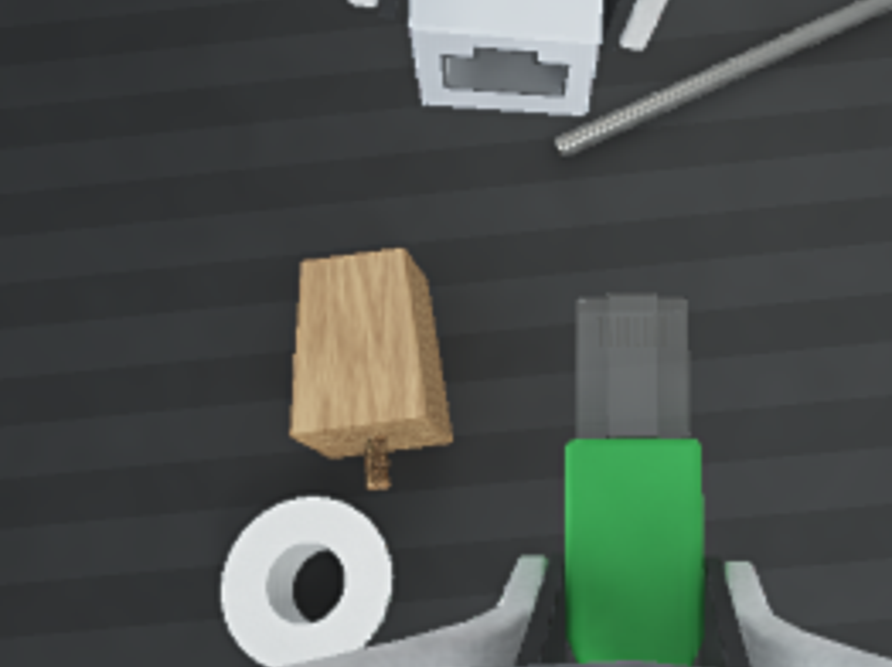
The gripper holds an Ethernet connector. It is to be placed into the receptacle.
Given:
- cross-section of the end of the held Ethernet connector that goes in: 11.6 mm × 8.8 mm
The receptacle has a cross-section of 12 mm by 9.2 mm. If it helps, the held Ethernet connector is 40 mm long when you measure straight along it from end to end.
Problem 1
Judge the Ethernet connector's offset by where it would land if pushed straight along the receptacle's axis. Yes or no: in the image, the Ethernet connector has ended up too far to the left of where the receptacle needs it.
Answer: No

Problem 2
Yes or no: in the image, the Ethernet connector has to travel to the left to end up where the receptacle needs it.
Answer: Yes

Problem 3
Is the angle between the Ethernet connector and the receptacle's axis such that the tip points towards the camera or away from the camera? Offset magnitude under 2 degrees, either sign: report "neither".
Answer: neither

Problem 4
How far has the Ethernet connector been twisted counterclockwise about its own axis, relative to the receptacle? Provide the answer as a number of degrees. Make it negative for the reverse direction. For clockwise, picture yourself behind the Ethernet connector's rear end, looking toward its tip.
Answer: 7

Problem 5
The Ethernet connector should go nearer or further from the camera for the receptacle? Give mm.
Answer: Nearer, 7.5 mm.

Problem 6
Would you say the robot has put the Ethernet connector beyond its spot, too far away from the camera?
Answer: Yes

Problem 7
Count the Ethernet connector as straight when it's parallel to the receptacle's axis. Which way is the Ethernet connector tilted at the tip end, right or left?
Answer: Left

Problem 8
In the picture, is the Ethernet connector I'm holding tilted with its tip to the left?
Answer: Yes
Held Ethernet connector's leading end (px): x=631, y=304
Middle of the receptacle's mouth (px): x=505, y=76
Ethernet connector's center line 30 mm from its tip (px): x=634, y=591
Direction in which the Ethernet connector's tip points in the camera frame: [-0.01, -0.98, 0.20]
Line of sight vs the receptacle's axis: 65 degrees
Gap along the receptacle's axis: 22.1 mm
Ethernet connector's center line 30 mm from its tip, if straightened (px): x=624, y=591
